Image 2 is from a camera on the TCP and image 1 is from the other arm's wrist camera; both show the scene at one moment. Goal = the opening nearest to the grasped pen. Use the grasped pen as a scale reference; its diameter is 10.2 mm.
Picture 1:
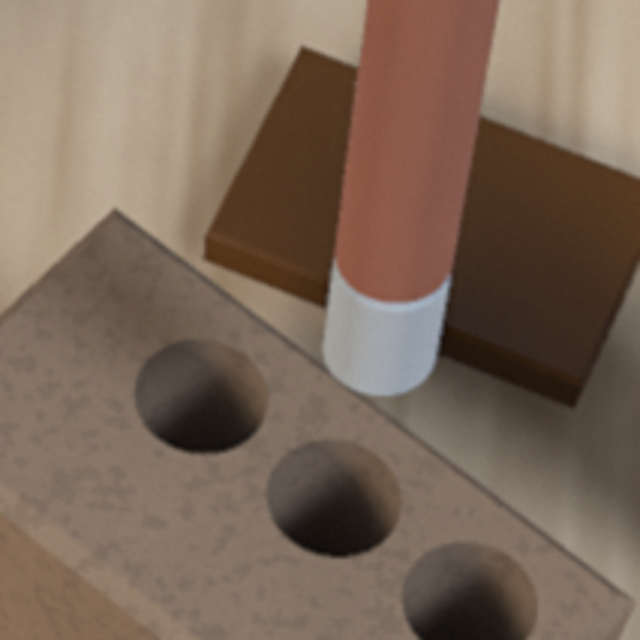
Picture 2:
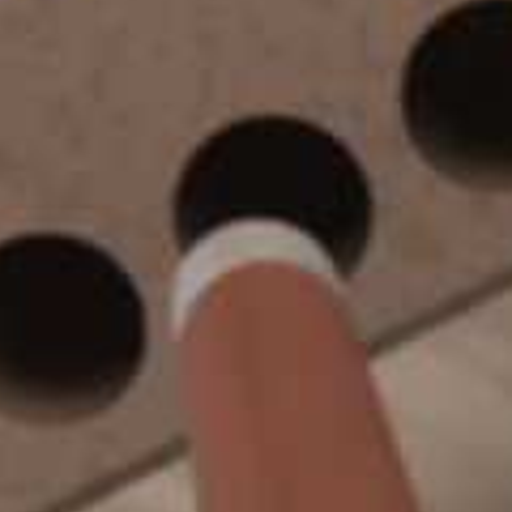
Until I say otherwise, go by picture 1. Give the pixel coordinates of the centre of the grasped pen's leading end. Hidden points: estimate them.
(378, 358)
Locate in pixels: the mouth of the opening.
(334, 498)
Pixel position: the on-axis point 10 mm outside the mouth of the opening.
(348, 440)
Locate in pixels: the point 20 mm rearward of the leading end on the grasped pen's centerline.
(403, 195)
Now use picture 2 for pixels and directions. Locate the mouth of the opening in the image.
(273, 213)
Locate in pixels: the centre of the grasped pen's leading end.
(256, 300)
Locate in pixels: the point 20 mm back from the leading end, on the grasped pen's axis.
(274, 376)
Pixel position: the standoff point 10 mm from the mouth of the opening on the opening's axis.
(263, 241)
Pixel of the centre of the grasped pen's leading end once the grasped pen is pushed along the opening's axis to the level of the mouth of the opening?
(278, 233)
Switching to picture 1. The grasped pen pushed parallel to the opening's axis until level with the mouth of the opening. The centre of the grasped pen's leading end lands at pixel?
(345, 491)
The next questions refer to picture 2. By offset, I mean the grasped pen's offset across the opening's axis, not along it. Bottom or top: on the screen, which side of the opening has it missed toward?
bottom
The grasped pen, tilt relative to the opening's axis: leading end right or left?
Left
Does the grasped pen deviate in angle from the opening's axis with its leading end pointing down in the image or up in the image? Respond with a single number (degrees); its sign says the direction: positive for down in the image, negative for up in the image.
0
